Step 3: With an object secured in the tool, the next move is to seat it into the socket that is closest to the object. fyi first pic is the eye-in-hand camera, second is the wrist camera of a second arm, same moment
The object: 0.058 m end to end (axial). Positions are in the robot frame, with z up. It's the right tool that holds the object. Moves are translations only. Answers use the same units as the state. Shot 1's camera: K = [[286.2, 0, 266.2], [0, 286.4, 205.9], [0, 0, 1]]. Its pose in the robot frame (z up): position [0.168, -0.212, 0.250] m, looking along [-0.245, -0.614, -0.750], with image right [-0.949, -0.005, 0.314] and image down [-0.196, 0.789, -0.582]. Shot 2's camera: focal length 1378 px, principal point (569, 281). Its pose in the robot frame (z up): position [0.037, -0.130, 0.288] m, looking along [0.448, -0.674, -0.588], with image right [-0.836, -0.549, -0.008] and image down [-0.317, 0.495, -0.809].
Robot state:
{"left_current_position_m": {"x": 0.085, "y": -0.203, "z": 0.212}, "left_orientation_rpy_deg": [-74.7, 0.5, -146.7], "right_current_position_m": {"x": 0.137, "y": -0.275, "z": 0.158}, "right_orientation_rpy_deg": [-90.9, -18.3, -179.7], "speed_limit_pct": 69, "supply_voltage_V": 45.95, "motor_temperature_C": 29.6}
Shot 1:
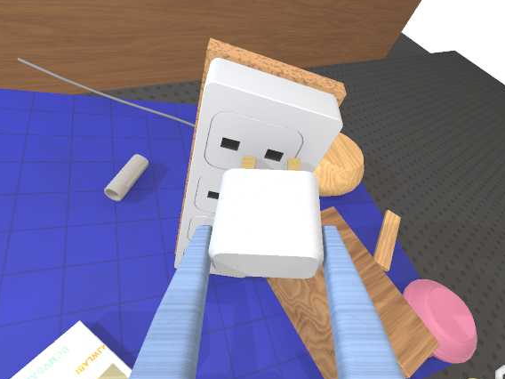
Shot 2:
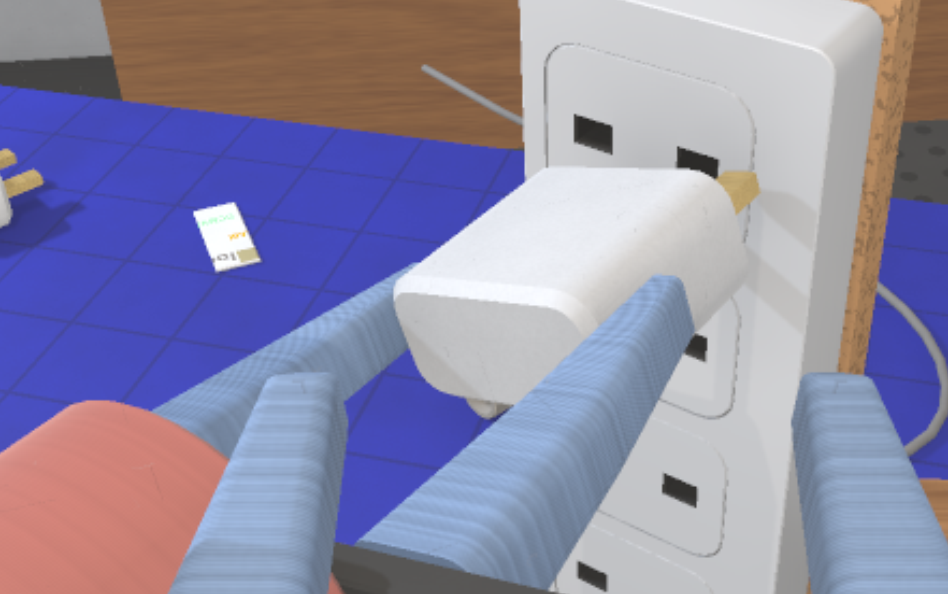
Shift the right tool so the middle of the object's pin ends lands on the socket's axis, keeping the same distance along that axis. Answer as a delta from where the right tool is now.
{"x": 0.011, "y": 0.000, "z": 0.002}
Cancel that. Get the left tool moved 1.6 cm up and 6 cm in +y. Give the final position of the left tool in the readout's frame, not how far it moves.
{"x": 0.085, "y": -0.143, "z": 0.228}
